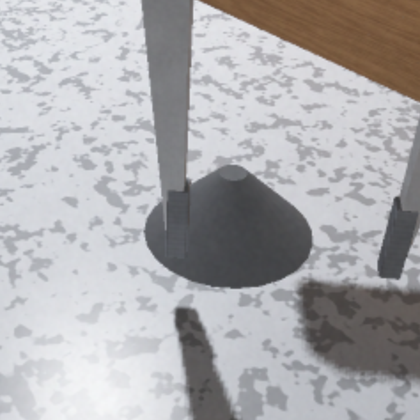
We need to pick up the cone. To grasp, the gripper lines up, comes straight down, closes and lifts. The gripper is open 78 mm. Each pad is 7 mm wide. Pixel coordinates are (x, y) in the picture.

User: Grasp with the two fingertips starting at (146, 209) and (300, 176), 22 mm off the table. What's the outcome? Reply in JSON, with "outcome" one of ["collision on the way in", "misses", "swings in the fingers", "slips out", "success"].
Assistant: {"outcome": "slips out"}
